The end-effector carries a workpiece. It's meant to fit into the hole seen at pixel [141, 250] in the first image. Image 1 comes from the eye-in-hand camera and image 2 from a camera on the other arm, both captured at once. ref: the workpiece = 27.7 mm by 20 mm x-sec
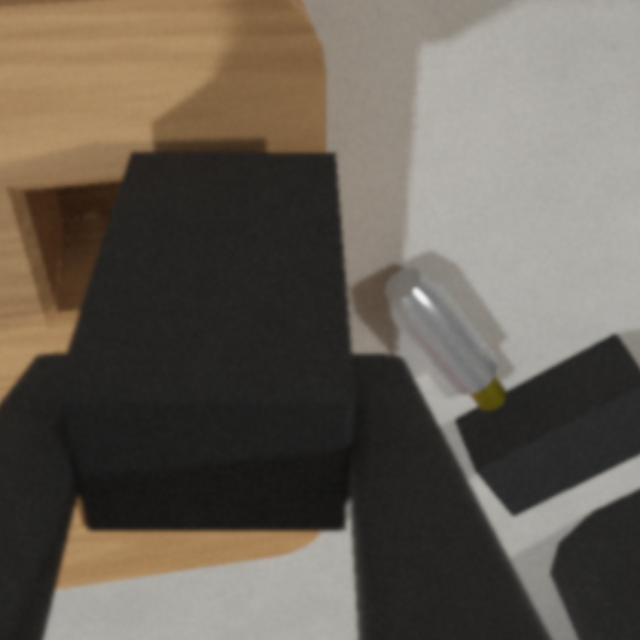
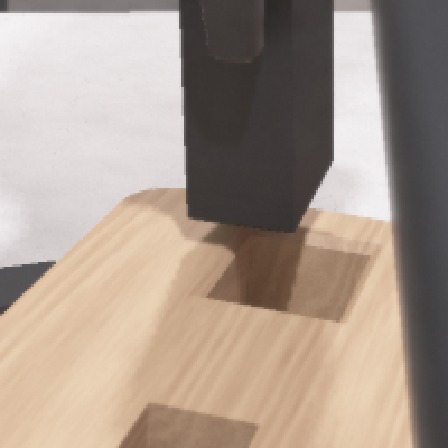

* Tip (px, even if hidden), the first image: [237, 213]
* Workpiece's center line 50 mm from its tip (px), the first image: [211, 467]
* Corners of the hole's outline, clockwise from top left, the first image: [22, 196], [234, 175], [244, 297], [56, 319]
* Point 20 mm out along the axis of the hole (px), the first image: [145, 332]
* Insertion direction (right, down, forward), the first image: [-0.17, -0.67, 0.72]
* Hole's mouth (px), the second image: [291, 268]
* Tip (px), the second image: [263, 191]
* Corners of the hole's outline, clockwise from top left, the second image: [250, 226], [371, 246], [338, 317], [202, 292]
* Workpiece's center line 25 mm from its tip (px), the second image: [260, 67]
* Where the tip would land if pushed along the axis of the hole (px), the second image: [260, 229]
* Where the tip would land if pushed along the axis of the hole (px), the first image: [232, 187]
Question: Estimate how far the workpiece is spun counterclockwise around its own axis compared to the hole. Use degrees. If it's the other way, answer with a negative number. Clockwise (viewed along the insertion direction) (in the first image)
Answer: -2
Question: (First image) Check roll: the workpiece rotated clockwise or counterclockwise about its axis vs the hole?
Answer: Clockwise
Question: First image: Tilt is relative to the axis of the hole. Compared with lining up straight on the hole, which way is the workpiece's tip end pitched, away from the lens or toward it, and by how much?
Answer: Away from the lens, 3°
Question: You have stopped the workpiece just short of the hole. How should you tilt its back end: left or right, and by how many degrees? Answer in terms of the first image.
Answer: Right, 9°
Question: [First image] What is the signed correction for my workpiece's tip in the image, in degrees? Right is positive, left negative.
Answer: -9°
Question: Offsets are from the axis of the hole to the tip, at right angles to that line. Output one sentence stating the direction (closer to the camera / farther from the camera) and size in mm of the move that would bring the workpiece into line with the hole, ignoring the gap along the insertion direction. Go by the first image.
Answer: Move it 9.7 mm farther from the camera.
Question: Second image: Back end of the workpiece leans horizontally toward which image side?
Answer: Left
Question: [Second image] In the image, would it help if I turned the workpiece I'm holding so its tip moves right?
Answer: No
